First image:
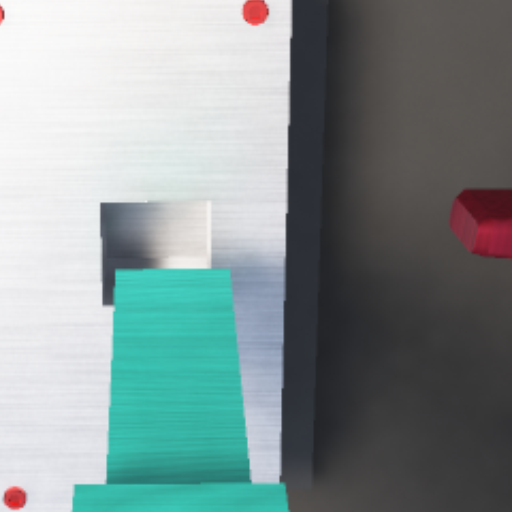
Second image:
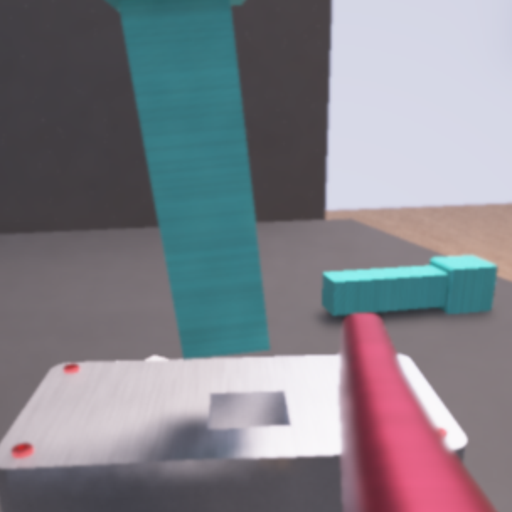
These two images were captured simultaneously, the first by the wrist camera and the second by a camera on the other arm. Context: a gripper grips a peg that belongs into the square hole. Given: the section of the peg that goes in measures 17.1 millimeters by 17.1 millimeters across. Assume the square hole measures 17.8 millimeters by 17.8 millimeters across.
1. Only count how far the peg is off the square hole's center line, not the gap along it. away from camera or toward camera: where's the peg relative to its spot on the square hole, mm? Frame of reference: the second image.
toward camera, 2 mm
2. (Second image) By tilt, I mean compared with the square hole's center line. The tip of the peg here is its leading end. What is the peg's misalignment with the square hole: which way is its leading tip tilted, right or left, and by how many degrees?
Right, 6 degrees
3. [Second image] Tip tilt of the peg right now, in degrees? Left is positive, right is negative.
-6°
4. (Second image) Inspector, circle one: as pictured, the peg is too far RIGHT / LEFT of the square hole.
Left
